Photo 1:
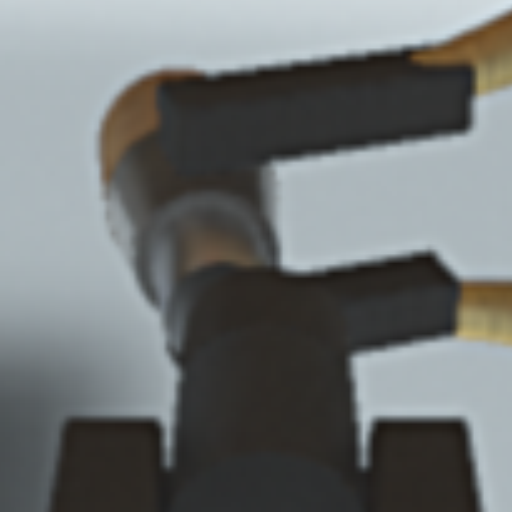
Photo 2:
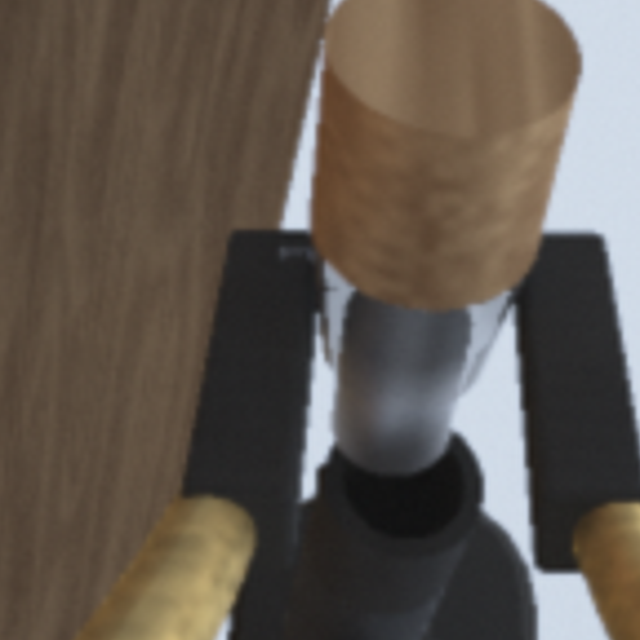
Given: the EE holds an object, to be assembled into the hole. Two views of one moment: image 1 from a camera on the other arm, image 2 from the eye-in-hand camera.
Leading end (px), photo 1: (221, 314)
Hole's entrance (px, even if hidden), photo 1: (266, 344)
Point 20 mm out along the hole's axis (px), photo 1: (266, 265)
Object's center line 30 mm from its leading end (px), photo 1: (190, 193)
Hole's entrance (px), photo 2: (404, 481)
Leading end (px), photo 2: (390, 427)
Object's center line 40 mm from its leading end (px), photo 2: (445, 97)
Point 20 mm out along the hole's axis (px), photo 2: (445, 370)
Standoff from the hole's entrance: 2.5 mm
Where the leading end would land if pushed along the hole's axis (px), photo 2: (385, 440)
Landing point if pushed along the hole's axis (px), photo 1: (221, 325)
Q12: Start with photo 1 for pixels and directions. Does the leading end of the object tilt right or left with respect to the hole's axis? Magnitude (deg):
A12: Right, 8°
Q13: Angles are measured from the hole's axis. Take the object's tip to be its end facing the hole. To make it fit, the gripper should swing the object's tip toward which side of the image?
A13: Left
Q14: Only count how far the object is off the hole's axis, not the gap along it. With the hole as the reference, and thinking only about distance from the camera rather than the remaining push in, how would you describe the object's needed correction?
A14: Further from the camera
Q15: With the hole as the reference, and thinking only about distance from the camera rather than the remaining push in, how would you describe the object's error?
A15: Closer to the camera than the target
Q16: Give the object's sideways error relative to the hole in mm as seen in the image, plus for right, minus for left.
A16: -4.0 mm
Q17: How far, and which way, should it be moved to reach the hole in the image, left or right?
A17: 4.0 mm right
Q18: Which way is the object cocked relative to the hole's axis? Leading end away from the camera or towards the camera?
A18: Away
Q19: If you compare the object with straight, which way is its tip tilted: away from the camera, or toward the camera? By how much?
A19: Away from the camera, 3 degrees
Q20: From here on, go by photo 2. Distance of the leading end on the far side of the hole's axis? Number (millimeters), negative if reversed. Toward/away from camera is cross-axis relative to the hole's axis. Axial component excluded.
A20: 3.2
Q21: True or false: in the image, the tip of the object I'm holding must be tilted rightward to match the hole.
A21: False
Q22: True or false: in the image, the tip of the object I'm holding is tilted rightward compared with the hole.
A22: True
